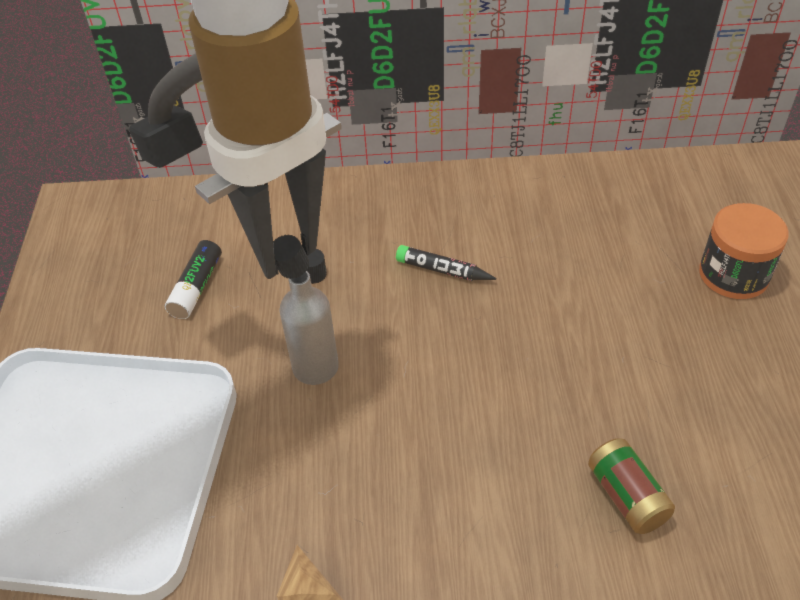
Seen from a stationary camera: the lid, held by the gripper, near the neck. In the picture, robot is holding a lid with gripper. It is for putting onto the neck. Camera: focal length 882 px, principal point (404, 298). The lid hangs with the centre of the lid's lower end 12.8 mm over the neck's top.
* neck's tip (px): (298, 276)
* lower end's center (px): (293, 265)
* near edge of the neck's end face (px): (300, 284)
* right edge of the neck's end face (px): (309, 274)
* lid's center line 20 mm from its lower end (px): (284, 248)
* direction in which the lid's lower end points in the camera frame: [0.19, 0.53, 0.83]
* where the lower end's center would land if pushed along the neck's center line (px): (296, 278)

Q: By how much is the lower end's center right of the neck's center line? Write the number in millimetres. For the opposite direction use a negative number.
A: -1.9

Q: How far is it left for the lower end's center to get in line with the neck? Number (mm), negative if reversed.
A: -1.9

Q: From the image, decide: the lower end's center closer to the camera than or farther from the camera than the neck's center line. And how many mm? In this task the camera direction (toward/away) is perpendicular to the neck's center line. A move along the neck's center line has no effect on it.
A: closer, 1.0 mm

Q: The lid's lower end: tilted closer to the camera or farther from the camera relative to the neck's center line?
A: farther

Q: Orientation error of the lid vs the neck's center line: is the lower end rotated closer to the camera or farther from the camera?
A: farther

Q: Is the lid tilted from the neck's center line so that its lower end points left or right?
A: right
